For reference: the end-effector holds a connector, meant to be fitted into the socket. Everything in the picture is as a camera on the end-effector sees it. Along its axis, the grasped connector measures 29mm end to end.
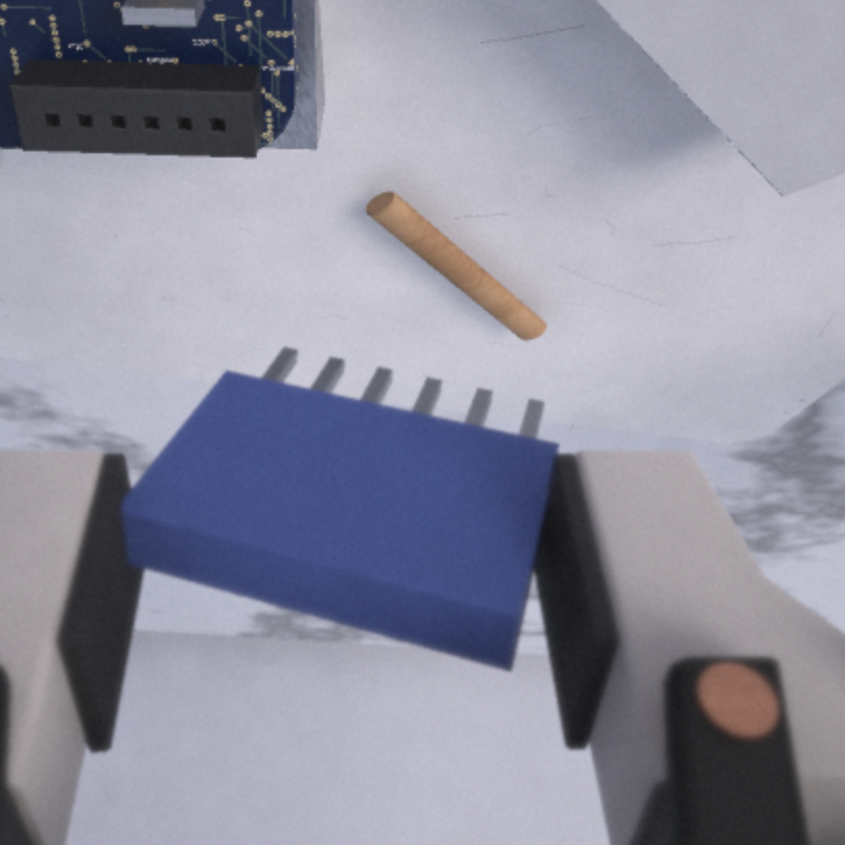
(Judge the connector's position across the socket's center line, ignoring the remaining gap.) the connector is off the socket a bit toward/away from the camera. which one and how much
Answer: toward, 14.9 mm

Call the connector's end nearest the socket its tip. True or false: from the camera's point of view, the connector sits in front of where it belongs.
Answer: True

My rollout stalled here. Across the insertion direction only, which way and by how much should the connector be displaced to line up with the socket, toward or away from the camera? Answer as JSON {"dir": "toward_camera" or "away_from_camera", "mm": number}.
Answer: {"dir": "away_from_camera", "mm": 14.9}

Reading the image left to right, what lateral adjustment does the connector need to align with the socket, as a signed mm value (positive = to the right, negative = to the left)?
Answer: -39.8 mm

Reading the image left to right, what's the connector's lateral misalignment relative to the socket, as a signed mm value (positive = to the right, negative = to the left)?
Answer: +39.8 mm

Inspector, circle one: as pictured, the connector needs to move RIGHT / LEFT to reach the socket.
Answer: Left

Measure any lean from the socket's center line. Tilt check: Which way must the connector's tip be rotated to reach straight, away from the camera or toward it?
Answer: The tip must be rotated 3.8° toward the camera.

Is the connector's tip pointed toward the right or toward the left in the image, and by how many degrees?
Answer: Toward the right, 16.6°

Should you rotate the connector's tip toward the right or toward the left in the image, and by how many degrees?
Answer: Toward the left, 16.6°
